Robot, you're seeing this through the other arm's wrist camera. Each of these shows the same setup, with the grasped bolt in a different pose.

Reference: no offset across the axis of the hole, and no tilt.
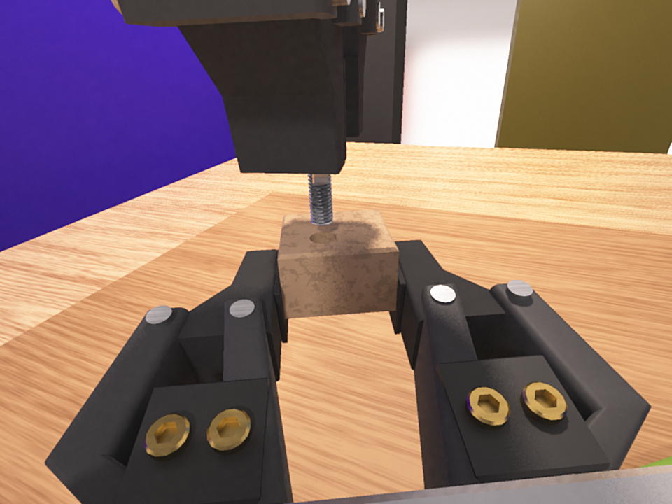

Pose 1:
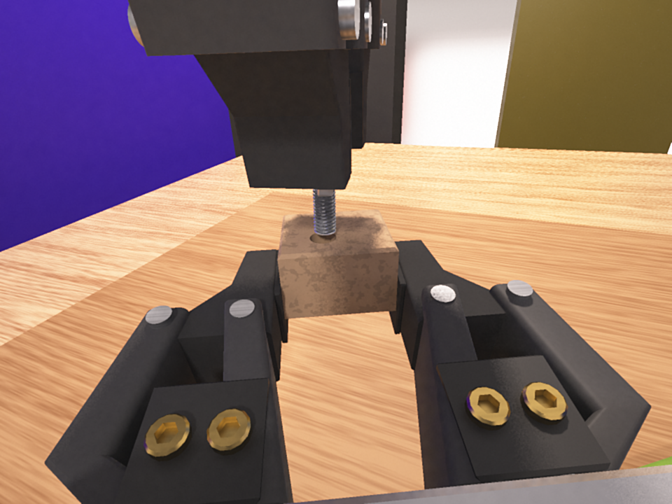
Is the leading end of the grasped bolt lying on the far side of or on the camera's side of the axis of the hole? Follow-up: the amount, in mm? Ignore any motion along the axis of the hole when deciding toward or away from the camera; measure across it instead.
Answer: far side, 1.0 mm
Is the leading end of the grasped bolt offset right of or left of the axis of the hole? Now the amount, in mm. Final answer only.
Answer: right, 0.5 mm
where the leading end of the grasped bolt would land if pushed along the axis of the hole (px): (325, 235)

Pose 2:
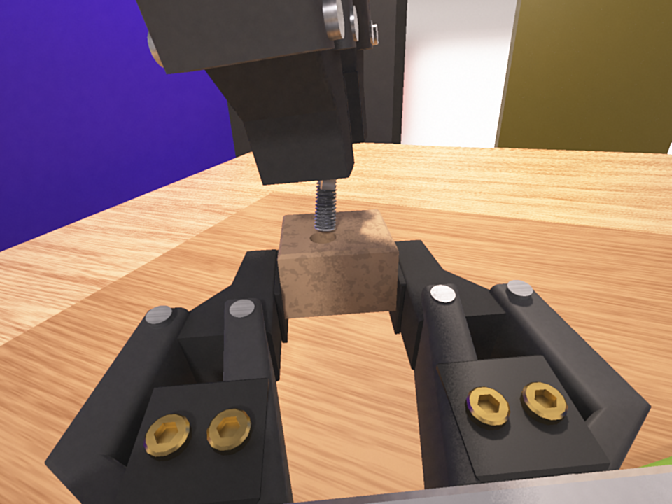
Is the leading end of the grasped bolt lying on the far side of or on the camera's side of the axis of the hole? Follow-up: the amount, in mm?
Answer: far side, 2.9 mm
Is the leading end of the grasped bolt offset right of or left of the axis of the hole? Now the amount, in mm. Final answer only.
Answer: right, 0.5 mm
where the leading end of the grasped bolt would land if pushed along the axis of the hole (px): (325, 231)

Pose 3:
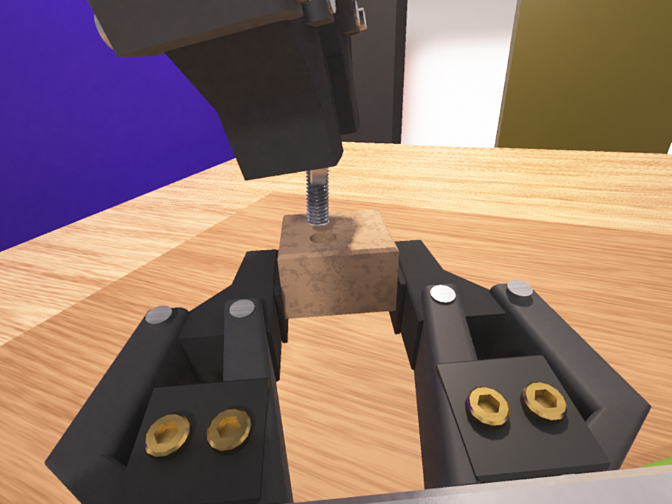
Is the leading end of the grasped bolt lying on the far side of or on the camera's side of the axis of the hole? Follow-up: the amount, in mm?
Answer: far side, 1.2 mm
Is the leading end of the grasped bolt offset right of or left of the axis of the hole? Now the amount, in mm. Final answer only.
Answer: left, 0.9 mm
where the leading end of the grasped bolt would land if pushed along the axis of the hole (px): (318, 235)

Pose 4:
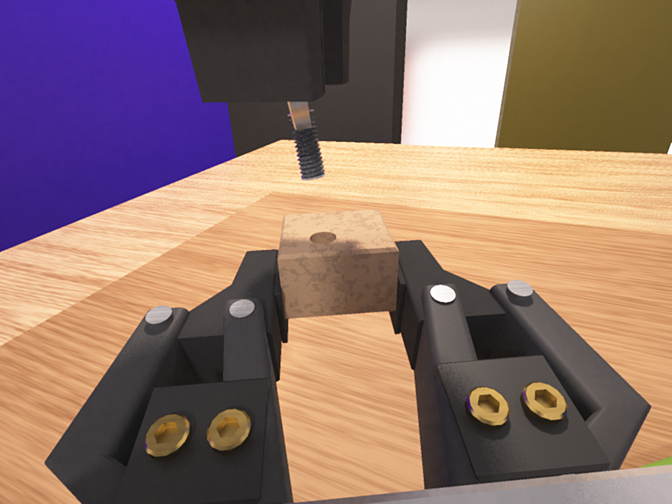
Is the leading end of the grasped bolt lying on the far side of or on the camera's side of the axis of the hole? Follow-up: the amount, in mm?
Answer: camera's side, 4.2 mm
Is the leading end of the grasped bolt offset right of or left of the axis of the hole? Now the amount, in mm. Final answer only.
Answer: left, 1.2 mm
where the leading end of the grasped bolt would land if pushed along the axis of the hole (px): (318, 246)
